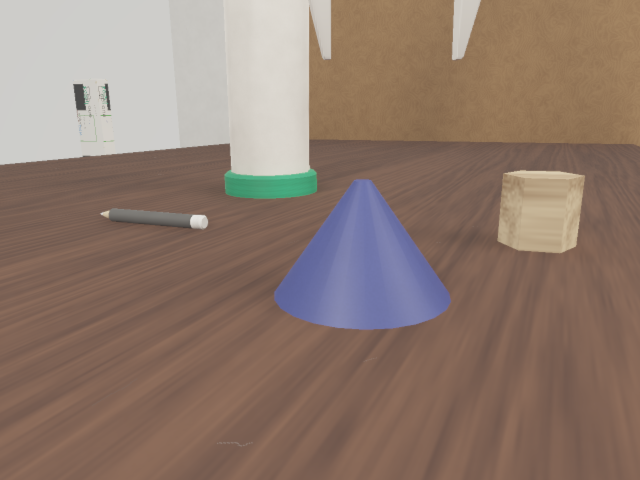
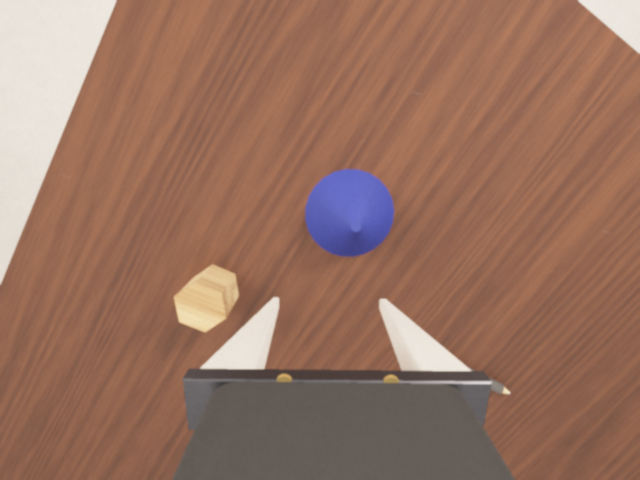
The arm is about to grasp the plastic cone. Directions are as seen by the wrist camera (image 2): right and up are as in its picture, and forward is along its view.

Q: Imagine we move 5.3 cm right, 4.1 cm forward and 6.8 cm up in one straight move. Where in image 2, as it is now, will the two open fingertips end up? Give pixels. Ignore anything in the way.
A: (364, 191) and (445, 192)

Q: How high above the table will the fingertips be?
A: 4.0 cm

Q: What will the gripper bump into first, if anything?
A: Nothing
